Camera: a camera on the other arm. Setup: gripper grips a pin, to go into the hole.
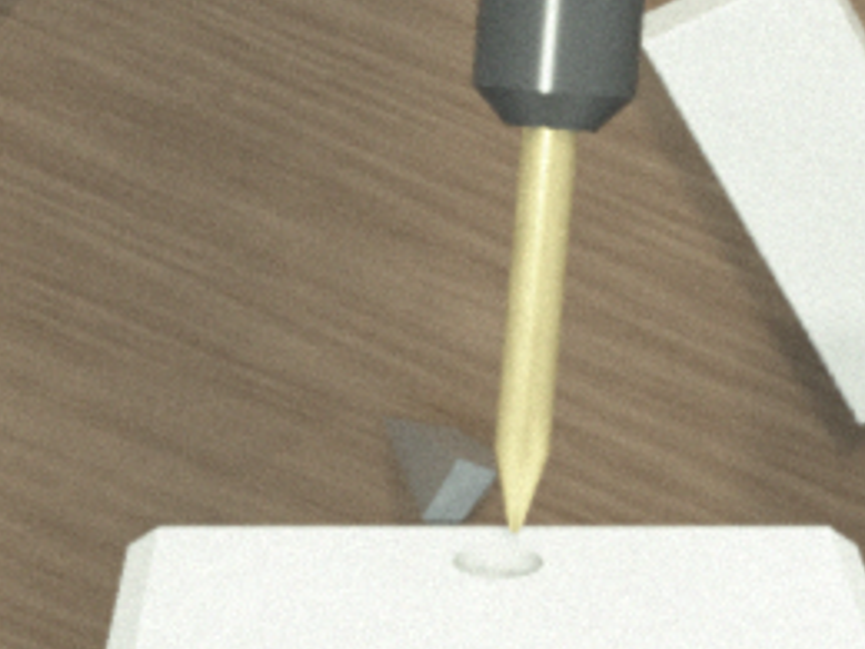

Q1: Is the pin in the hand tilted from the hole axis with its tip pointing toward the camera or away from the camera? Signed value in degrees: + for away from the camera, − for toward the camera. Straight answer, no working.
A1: -14
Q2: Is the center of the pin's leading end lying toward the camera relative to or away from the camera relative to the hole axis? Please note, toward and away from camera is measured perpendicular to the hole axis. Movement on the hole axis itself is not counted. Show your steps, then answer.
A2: Tip at (514, 532), hole at (498, 561)
Gap along the axis ≈ 0.6 mm
Pushed straight in, it lands at (514, 543)
Its miss has a component of 18.7 px away from the camera
Scale that way ≈ 6.91 px/mm
Offset = 18.7 / 6.91 = 2.7 mm
Answer: away
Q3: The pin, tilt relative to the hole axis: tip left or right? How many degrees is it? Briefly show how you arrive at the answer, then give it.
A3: Tip at (514, 532)
20 mm back along its center line: (546, 169)
If it were straight, that would be at (519, 181)
The difference has a component of 27.5 px right
At about 18.69 px/mm, that's 27.5 / 18.69 = 1.5 mm
Its tail end leans asin(1.5 / 20) = 4° that way, so its tip points left
Answer: 4° left
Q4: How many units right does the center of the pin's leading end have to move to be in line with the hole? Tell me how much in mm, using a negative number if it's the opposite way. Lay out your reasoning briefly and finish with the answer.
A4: Tip at (514, 532), hole at (498, 561)
Gap along the axis ≈ 0.6 mm
Pushed straight in, it lands at (514, 543)
Its miss has a component of 15.9 px right
Scale that way ≈ 18.23 px/mm
Offset = 15.9 / 18.23 = 0.9 mm
Answer: -0.9
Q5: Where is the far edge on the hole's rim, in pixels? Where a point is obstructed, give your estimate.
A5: (498, 544)
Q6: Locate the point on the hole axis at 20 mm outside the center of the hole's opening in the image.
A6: (502, 206)
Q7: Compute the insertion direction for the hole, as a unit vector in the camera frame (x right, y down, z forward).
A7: [0.00, 0.93, 0.37]
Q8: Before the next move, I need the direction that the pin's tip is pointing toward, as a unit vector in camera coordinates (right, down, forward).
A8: [-0.08, 0.99, 0.15]
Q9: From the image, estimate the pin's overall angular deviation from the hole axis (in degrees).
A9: 14
